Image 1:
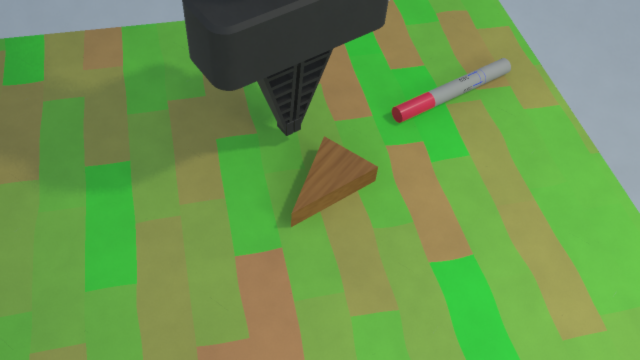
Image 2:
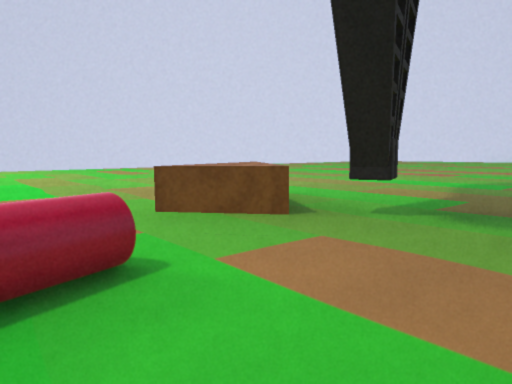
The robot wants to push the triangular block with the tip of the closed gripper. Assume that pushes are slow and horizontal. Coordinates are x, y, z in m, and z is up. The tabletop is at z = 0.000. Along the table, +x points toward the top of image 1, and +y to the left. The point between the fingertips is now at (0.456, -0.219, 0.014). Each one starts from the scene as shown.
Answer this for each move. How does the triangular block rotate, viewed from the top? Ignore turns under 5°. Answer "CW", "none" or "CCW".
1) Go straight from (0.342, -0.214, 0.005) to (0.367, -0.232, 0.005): none
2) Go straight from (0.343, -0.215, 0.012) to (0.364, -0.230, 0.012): none
